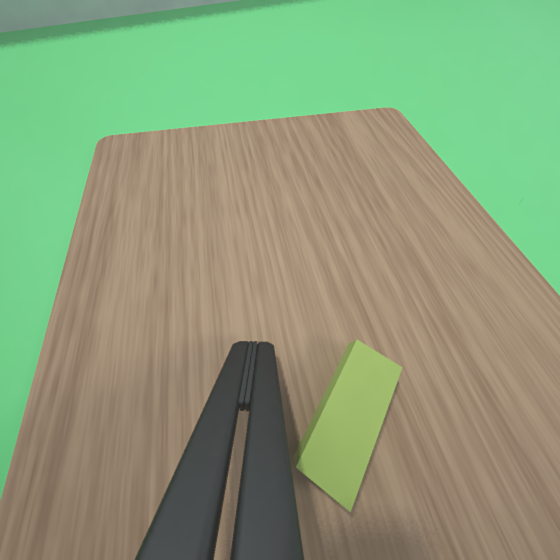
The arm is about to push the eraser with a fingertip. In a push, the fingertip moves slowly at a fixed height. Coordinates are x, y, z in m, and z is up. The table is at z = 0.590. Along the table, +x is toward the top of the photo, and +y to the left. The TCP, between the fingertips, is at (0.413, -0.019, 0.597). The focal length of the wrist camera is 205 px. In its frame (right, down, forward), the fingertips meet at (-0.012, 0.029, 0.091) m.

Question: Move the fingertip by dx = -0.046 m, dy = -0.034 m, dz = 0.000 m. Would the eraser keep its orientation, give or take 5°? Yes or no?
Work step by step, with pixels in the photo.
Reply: The push goes from (253, 344) to (346, 483).
In the photo, it goes mostly down.
The center of mass is at (349, 410).
The push's line passes left of the center of mass.
Pushing down, left of the center of mass, turns it counterclockwise.
Answer: No

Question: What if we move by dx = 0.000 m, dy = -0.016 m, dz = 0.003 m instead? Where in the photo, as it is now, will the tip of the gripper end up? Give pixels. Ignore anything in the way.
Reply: (289, 343)
